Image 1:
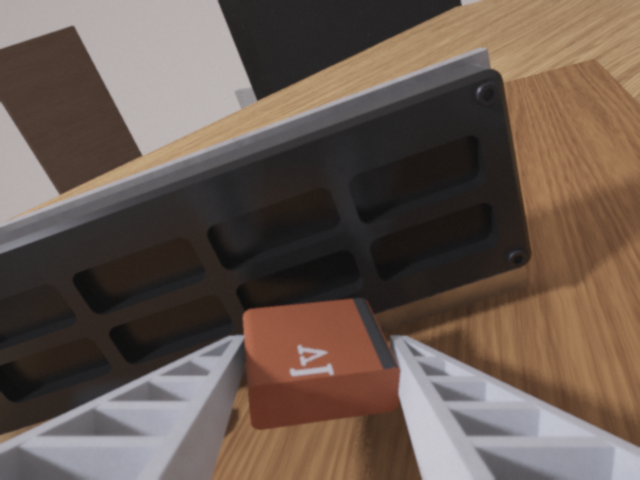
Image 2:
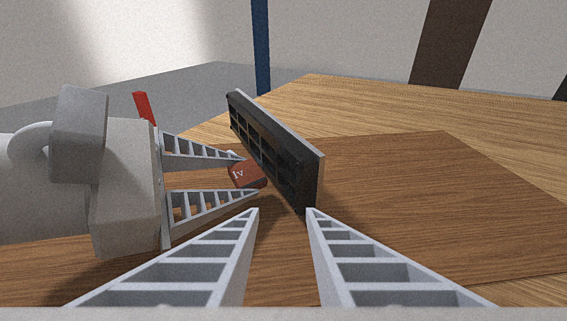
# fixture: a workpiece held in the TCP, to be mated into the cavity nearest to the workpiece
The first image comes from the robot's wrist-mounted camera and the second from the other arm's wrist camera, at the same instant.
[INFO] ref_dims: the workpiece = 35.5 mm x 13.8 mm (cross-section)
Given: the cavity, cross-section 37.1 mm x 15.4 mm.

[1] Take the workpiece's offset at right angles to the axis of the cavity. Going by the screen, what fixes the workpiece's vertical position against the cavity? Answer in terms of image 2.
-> Bring it higher
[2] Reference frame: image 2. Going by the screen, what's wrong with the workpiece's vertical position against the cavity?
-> It's low
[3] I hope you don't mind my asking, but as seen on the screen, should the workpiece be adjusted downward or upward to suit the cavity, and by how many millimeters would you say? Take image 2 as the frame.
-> Upward, 4 mm
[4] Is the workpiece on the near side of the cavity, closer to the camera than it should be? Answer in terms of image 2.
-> No
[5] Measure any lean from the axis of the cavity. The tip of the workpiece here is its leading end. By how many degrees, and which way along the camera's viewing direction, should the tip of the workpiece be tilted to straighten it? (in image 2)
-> 3° toward the camera
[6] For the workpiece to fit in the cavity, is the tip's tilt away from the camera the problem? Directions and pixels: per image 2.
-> Yes
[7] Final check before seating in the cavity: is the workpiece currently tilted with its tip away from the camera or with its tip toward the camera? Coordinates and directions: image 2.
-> It is tilted with its tip 3° away from the camera.
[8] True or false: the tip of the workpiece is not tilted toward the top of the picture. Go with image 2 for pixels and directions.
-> False
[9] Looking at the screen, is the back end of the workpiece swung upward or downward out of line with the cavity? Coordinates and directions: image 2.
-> downward
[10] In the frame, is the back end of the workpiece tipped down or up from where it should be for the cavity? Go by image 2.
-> down
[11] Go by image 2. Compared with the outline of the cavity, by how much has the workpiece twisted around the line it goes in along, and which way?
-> Clockwise, 19°.
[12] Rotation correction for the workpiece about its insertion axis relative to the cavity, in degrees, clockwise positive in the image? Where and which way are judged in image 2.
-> -19
